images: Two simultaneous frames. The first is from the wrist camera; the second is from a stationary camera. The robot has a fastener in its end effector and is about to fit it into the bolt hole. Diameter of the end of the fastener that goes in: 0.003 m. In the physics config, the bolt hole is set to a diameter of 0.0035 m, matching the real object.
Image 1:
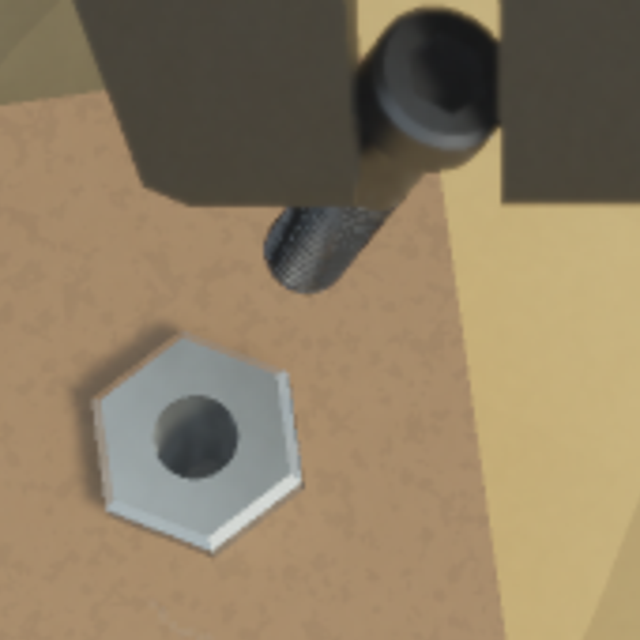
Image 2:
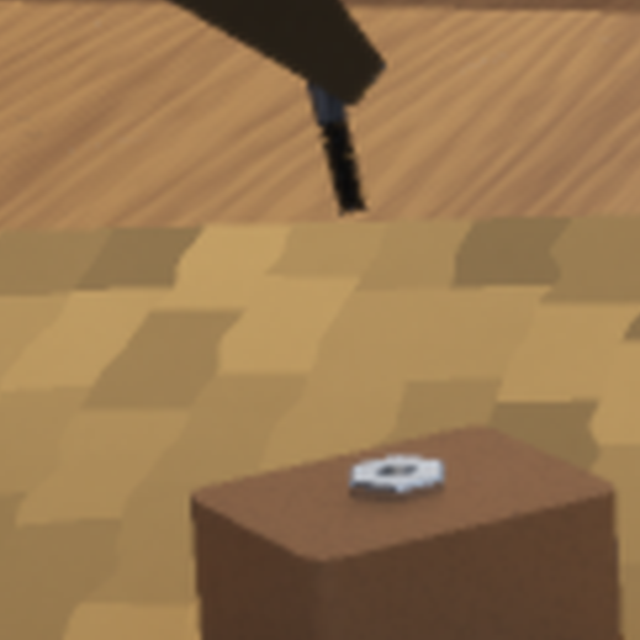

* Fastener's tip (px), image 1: x=302, y=255
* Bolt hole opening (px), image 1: x=195, y=437
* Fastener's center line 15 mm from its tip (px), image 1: x=437, y=84
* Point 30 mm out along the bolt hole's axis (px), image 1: x=108, y=186
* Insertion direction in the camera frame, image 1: [0.02, 0.09, 1.00]
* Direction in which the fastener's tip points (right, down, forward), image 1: [-0.32, 0.14, 0.94]
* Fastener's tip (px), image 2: x=353, y=212
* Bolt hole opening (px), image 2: x=396, y=470
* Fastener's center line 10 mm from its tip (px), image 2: x=327, y=99
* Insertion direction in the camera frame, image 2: [0.05, 0.98, 0.21]
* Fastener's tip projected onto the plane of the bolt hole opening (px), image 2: x=369, y=453
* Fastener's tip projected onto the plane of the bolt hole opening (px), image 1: x=339, y=428
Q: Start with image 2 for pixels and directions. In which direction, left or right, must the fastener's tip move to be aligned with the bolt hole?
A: Right
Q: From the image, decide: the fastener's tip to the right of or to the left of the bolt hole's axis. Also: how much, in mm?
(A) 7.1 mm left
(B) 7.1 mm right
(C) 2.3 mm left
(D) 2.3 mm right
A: C
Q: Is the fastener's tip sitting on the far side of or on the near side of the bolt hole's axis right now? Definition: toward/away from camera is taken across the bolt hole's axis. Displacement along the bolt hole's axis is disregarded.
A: Far side
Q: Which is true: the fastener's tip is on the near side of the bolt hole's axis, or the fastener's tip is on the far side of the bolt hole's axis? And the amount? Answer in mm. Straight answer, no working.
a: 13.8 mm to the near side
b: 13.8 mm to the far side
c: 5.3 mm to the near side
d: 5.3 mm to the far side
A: d
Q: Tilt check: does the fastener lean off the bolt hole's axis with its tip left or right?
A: Right
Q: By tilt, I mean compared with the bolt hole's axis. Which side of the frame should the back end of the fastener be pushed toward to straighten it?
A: Right
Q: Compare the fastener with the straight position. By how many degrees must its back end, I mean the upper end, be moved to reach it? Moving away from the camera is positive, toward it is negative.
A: -18°
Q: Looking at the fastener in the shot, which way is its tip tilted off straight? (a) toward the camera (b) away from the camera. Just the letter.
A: a
